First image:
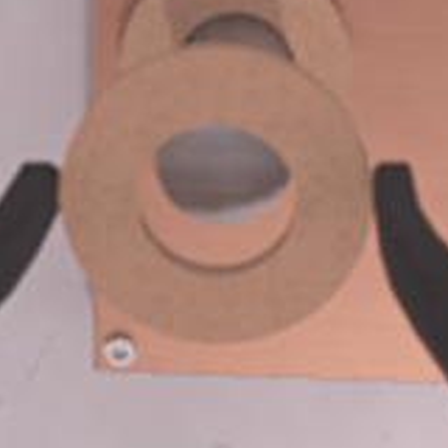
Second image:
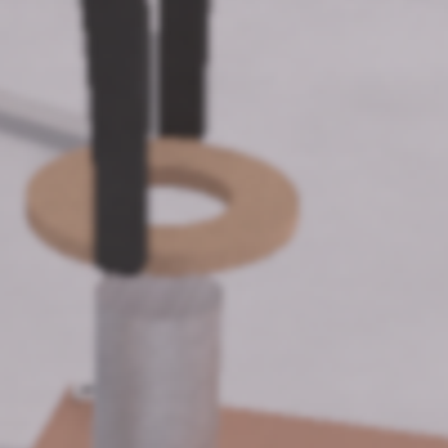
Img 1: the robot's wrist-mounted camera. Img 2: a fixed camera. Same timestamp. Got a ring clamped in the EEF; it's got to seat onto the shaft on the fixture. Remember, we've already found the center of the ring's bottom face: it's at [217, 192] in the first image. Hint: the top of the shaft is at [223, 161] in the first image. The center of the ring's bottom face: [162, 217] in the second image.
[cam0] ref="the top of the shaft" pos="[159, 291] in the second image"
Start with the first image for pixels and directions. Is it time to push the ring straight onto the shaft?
Yes. It's lined up and straight, so guide it straight on.
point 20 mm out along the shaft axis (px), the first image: [217, 207]
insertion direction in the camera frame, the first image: [-0.01, -0.32, 0.95]
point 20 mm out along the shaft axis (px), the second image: [162, 178]
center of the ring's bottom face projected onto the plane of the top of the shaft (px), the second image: [160, 292]
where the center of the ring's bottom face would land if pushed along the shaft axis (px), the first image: [222, 162]
